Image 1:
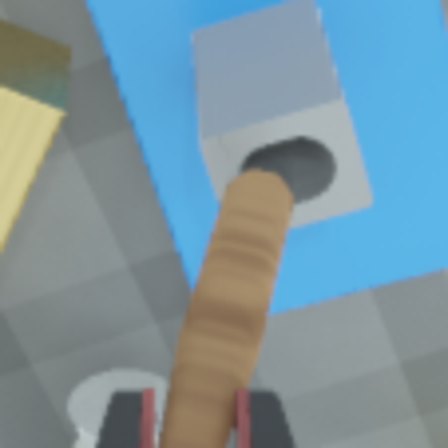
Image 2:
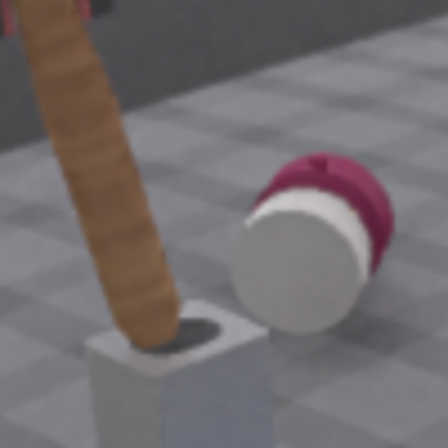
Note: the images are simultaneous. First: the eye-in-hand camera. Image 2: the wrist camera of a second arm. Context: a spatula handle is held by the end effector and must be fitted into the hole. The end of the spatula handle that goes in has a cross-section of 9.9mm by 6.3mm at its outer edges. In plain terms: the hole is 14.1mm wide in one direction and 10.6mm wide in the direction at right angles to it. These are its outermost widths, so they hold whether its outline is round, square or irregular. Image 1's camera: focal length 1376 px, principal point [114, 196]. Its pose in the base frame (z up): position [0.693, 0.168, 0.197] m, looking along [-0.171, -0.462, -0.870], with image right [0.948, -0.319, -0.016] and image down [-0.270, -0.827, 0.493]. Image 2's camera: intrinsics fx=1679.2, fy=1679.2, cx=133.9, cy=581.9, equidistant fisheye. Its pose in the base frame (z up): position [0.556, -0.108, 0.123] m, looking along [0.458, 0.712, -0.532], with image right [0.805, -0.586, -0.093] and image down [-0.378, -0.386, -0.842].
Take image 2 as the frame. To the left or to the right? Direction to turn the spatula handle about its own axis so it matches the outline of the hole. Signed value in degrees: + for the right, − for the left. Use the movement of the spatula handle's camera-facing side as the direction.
26.7
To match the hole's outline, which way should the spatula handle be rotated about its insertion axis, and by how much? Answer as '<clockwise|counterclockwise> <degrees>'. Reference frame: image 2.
counterclockwise 26.7
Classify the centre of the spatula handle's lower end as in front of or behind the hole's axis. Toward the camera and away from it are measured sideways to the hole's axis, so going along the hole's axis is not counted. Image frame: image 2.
in front
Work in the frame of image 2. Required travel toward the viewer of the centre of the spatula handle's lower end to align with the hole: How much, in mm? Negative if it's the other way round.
-2.0
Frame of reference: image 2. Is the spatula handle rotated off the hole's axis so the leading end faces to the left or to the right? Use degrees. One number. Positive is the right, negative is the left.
11.0
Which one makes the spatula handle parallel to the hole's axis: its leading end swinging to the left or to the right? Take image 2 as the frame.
left
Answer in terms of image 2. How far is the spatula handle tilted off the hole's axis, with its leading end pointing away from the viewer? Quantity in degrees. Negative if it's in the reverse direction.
7.4
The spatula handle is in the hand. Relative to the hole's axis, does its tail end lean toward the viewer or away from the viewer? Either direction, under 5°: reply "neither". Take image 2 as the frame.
toward
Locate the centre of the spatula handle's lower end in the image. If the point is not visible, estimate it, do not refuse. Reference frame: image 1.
[263, 182]
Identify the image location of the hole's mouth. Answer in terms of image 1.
[287, 173]
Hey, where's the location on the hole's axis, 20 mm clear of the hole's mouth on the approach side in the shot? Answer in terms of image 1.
[301, 248]
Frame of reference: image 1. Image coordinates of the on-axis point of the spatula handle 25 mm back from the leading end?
[234, 287]
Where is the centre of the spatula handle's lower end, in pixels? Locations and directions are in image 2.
[155, 338]
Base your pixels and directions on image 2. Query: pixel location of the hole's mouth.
[176, 336]
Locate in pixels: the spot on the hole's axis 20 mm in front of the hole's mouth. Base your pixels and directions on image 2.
[164, 205]
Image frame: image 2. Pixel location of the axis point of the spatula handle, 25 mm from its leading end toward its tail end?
[105, 187]
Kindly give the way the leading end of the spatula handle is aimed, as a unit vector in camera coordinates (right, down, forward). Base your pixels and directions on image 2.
[0.28, 0.73, 0.62]
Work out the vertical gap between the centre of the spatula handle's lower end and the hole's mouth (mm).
0.8
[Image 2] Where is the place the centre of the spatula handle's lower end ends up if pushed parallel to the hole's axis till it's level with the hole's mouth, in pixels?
[156, 343]
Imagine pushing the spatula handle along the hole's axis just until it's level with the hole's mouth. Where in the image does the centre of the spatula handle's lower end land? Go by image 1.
[262, 180]
